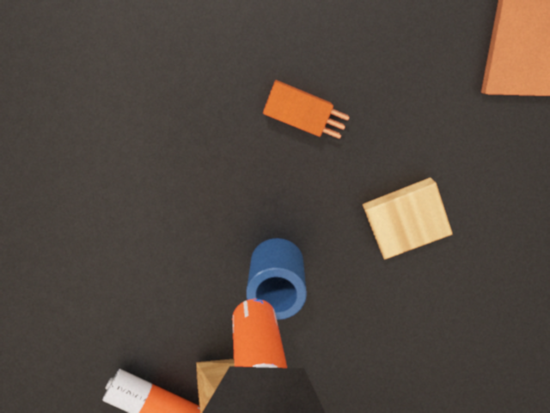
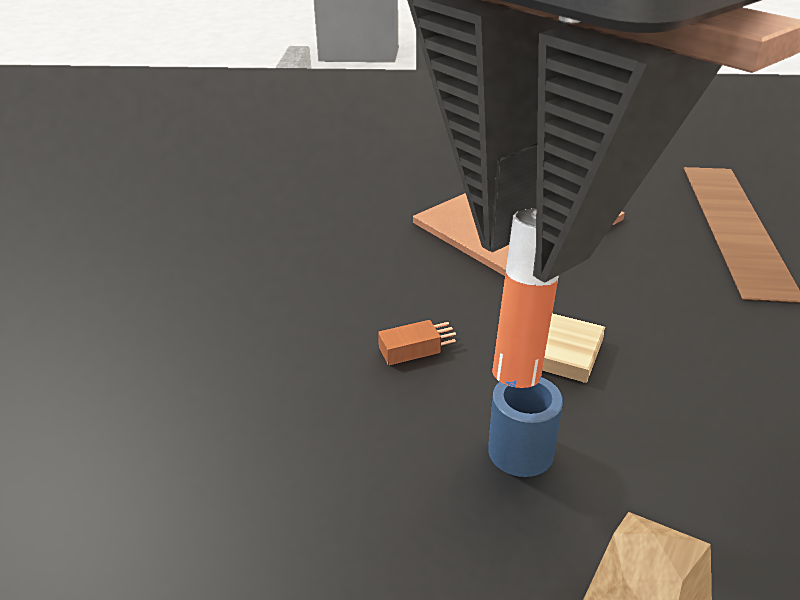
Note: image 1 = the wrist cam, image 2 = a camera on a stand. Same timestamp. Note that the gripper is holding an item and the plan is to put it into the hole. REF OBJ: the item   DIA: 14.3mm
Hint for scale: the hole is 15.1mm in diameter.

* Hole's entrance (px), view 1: (276, 294)
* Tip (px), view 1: (254, 317)
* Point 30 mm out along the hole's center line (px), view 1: (274, 349)
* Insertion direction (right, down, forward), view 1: [0.01, -0.36, 0.93]
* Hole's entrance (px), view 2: (527, 396)
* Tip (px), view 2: (516, 374)
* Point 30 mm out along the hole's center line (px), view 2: (537, 320)
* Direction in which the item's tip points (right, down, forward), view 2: [-0.05, 0.88, 0.48]
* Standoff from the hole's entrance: 13.7 mm
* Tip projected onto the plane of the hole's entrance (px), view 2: (512, 407)
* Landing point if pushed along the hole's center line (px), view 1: (256, 295)
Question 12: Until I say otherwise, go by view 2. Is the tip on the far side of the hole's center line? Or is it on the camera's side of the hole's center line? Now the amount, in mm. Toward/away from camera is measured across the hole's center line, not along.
5.9 mm to the camera's side
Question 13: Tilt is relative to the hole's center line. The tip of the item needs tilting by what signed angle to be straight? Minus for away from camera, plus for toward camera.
-8°
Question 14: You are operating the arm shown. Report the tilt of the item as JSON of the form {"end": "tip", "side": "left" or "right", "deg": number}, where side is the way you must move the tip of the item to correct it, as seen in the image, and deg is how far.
{"end": "tip", "side": "right", "deg": 2}
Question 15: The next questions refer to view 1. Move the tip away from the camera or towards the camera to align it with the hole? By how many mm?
0.6 mm towards
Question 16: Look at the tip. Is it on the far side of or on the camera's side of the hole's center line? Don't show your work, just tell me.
Far side
